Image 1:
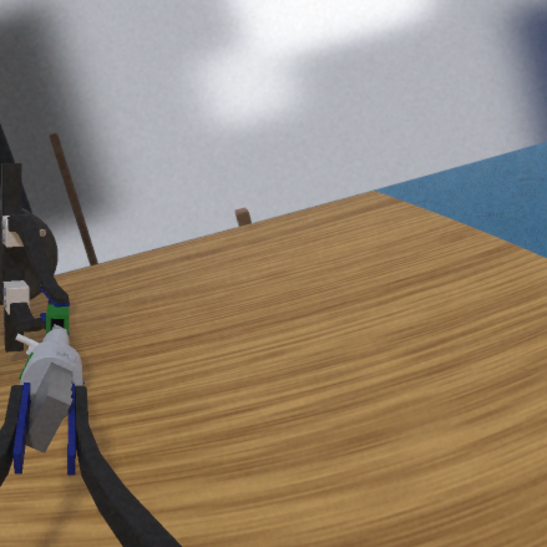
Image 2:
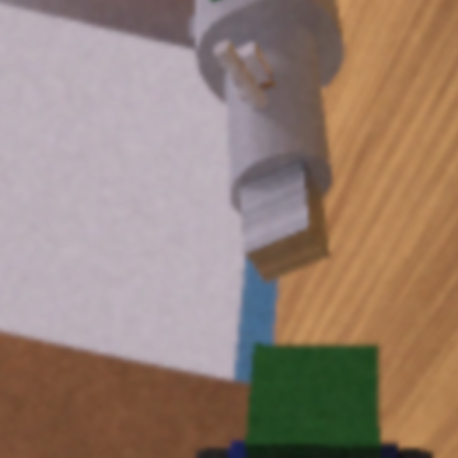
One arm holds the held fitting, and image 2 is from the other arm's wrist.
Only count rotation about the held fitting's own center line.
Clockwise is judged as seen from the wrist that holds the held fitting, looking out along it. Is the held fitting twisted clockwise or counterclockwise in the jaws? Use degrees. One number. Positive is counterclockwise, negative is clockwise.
-25
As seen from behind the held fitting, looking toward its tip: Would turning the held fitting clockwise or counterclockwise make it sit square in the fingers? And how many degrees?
25° counterclockwise
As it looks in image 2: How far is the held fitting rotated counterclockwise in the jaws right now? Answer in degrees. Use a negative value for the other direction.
25
